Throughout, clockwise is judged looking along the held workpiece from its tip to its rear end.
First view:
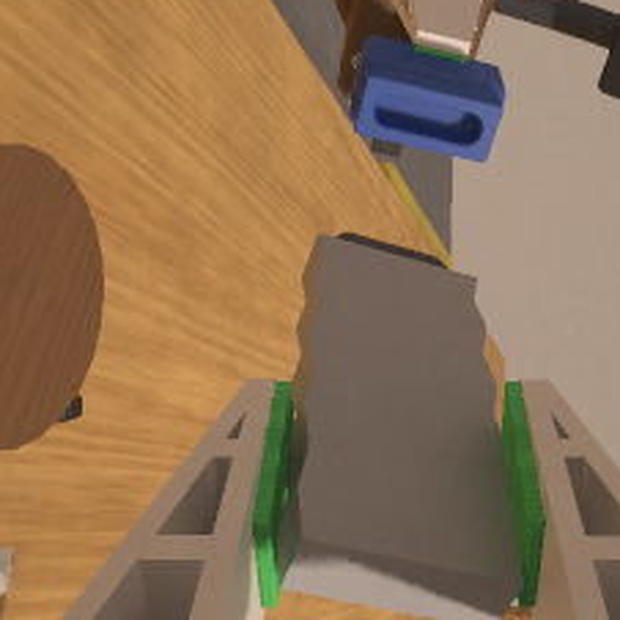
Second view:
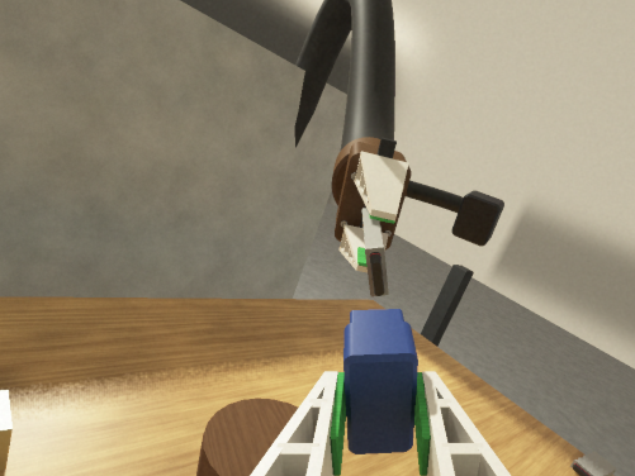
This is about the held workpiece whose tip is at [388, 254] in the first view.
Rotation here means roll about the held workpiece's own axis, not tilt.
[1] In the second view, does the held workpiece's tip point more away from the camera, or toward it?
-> toward
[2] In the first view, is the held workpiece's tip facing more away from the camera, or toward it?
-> away
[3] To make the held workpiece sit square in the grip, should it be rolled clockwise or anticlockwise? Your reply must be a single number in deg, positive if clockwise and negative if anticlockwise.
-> 20
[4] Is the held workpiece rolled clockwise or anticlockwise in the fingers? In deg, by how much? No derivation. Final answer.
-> anticlockwise, 20°
